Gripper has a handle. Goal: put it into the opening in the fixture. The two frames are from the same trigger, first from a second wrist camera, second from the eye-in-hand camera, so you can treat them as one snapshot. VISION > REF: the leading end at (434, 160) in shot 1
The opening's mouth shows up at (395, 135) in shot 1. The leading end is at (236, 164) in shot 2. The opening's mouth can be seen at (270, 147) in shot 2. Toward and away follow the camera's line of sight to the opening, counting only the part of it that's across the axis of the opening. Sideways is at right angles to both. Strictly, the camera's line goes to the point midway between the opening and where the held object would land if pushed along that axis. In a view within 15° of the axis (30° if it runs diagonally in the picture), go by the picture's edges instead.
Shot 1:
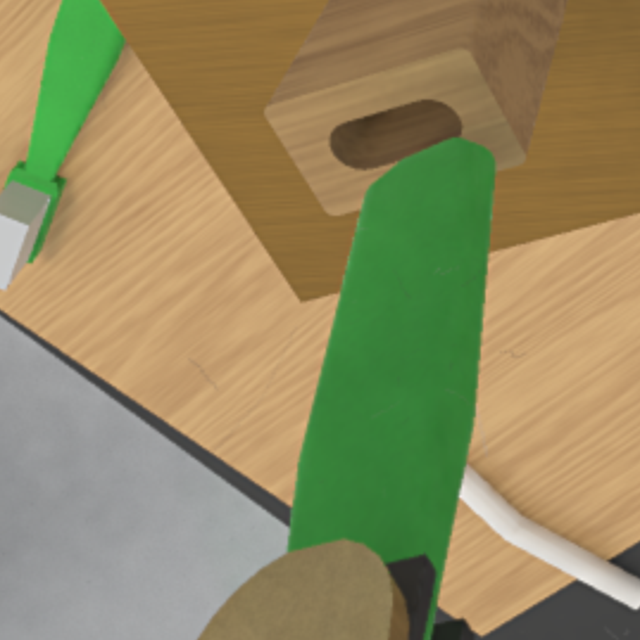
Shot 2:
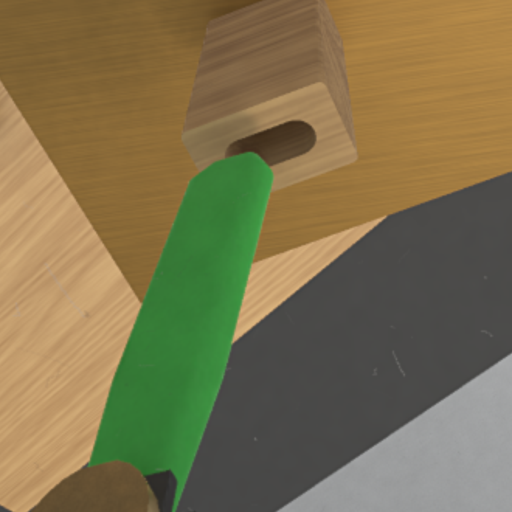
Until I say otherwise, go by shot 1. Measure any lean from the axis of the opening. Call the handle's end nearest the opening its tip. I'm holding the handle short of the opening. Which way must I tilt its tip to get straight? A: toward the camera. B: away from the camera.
A
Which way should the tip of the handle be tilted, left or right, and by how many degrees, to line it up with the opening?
Right, 6 degrees
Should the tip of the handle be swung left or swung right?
It should be swung right.
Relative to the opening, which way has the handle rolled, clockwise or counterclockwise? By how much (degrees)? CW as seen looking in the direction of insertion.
counterclockwise, 2 degrees
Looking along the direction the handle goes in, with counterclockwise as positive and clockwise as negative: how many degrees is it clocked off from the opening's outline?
2°
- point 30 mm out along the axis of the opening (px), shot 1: (300, 359)
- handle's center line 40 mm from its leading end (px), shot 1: (382, 467)
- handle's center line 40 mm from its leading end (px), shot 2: (160, 398)
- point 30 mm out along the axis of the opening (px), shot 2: (264, 278)
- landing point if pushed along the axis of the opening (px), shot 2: (237, 149)
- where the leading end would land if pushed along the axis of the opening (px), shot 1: (443, 135)
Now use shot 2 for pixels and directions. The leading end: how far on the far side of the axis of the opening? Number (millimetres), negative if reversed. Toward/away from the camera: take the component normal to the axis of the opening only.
0.8
